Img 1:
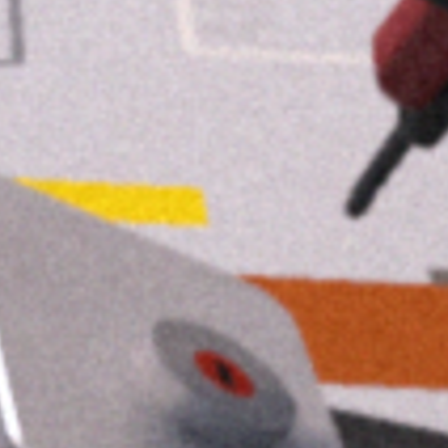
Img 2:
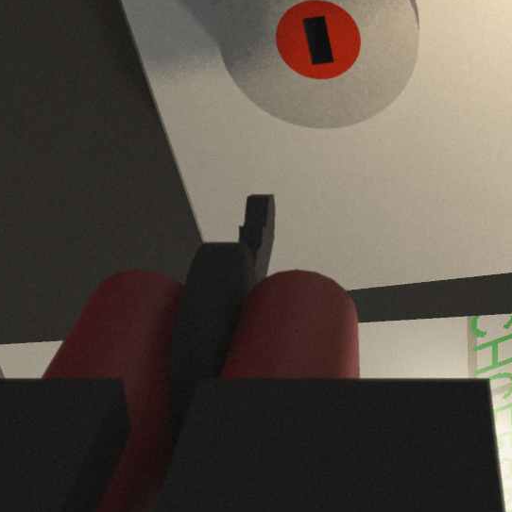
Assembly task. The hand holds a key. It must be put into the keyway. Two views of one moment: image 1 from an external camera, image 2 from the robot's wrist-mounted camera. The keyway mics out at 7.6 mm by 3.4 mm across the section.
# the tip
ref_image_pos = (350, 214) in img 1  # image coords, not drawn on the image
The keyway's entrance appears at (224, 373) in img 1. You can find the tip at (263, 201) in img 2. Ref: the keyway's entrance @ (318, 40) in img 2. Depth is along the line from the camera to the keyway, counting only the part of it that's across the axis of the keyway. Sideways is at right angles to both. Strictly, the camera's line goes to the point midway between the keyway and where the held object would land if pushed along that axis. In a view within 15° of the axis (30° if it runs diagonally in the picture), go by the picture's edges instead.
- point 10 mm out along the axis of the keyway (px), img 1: (254, 331)
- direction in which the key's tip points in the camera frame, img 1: [-0.48, 0.78, 0.40]
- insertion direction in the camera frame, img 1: [-0.48, 0.78, 0.40]
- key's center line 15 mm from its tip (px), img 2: (246, 277)
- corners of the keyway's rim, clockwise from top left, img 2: (301, 18), (324, 15), (334, 62), (312, 65)
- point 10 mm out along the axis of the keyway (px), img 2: (312, 70)
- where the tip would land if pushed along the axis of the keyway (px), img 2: (293, 70)
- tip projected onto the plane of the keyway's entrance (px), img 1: (242, 370)
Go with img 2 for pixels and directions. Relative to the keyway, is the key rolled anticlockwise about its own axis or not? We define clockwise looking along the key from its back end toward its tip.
no
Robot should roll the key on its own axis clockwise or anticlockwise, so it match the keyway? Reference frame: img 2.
anticlockwise
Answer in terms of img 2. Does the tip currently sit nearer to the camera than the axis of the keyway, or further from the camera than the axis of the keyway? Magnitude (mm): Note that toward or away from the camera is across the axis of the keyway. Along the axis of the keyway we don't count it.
6 mm further
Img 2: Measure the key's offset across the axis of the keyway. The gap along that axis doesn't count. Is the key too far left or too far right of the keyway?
left
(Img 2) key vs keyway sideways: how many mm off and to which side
3 mm, left
